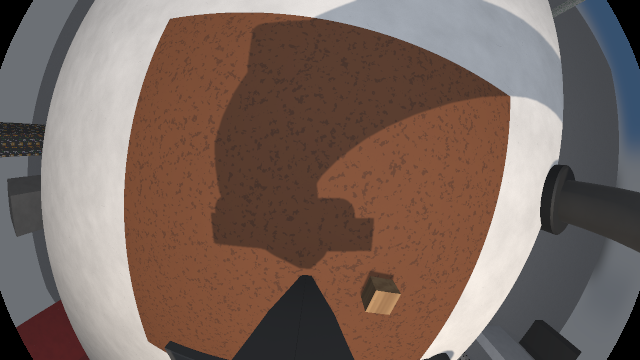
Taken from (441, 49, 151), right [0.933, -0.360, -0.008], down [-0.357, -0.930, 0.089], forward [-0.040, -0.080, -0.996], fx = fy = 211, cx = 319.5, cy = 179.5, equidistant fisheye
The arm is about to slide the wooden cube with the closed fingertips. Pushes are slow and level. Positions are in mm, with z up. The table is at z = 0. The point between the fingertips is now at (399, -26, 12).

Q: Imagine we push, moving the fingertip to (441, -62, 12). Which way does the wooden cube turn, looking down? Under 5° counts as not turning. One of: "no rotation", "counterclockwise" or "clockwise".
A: no rotation

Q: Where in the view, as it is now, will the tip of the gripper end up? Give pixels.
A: (372, 294)

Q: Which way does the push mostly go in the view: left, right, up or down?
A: right

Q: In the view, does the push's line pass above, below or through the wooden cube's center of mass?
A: Through it
